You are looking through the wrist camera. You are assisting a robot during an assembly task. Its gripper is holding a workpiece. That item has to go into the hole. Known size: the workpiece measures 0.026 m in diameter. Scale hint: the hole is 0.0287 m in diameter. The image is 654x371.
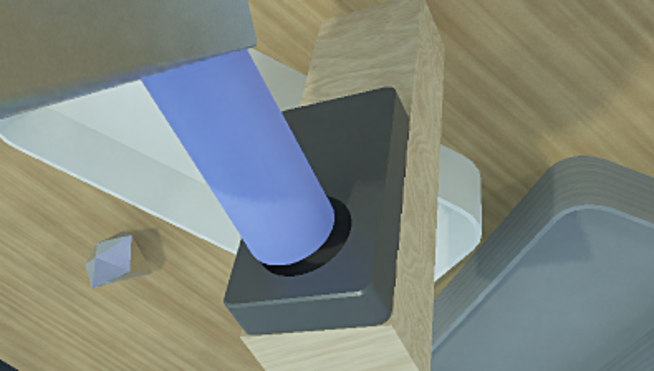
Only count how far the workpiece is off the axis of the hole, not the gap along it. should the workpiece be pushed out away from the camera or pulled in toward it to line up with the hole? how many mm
pulled in toward the camera, 2.0 mm
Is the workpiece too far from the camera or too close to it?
Too far from the camera, by 2.0 mm.
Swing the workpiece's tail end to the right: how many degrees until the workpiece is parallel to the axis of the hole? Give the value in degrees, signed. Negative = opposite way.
-2
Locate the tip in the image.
[290, 227]
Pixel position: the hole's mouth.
[303, 234]
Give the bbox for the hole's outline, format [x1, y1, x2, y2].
[257, 195, 351, 276]
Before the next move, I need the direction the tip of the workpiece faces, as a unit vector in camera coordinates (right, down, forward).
[0.43, 0.75, 0.49]
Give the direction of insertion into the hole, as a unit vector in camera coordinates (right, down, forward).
[0.46, 0.75, 0.47]
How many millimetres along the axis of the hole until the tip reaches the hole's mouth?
2.8 mm
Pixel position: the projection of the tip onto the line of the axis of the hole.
[299, 227]
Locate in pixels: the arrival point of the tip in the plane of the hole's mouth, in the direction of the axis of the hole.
[294, 234]
